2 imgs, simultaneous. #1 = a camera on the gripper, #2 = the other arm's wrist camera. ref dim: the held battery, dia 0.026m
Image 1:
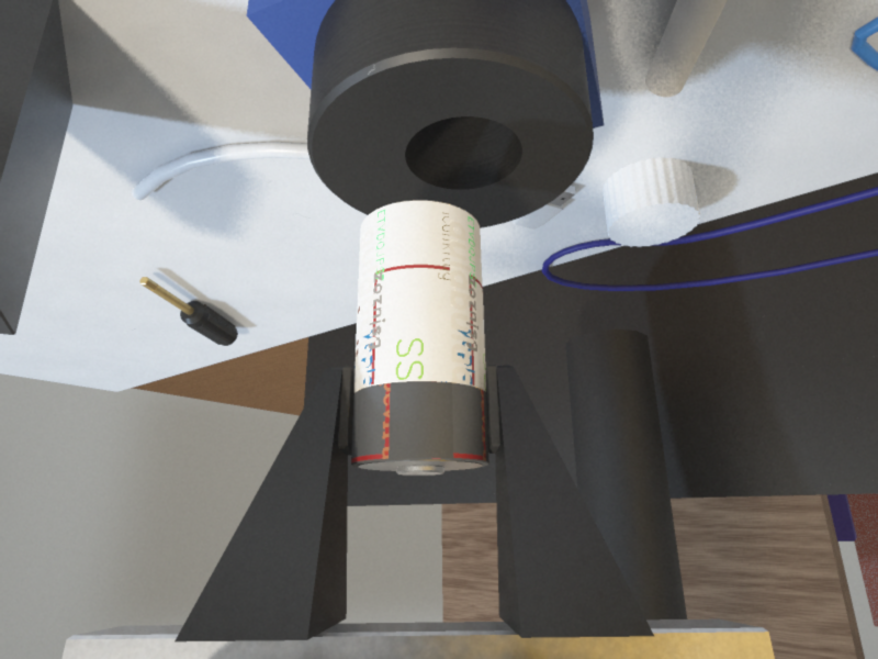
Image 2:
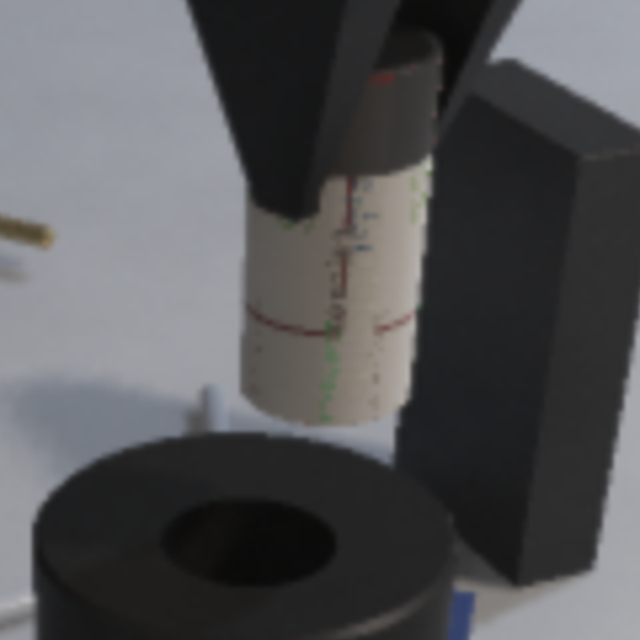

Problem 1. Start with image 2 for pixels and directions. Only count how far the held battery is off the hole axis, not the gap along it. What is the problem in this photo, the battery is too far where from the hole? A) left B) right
B
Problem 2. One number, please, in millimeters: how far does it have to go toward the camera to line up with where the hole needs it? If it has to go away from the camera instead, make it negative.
+5.4 mm
